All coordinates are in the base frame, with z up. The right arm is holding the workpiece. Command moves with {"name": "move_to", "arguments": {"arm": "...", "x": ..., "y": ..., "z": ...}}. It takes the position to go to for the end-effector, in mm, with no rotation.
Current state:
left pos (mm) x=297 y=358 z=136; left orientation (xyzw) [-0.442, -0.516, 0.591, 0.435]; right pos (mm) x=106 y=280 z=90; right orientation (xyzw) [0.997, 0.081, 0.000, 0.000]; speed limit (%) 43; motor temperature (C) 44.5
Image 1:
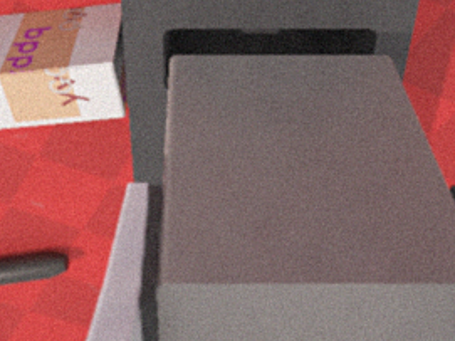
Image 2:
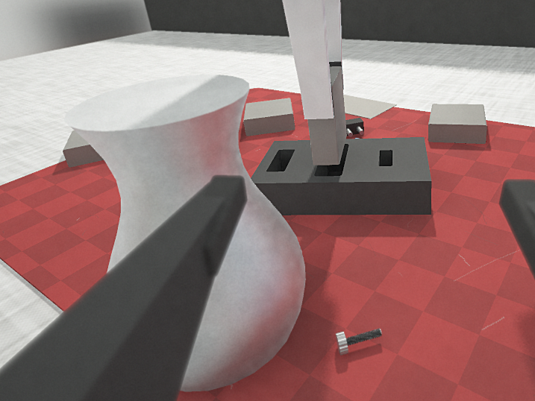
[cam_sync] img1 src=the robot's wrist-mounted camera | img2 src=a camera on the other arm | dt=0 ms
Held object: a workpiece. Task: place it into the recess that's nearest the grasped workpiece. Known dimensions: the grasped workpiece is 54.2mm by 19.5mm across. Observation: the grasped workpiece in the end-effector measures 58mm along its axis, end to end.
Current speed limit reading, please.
43%
